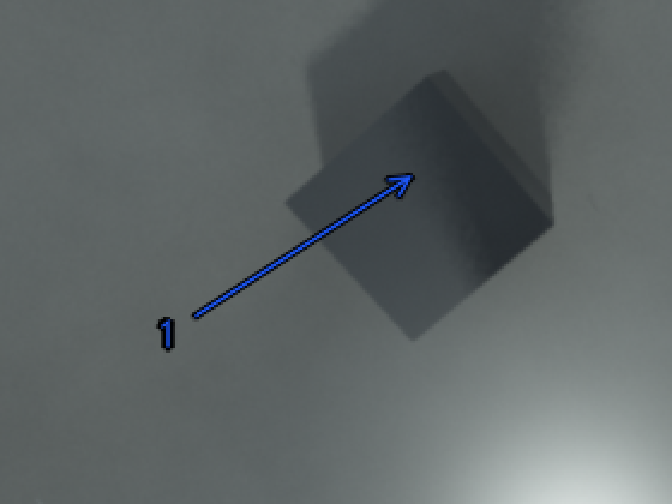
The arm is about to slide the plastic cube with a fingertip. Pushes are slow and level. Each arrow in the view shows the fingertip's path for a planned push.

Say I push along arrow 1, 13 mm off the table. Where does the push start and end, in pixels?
From (195, 315) to (409, 177)

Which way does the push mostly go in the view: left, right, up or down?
right

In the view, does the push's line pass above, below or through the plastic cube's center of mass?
Above it

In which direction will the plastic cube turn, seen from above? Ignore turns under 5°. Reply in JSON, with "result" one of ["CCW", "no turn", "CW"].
{"result": "CW"}
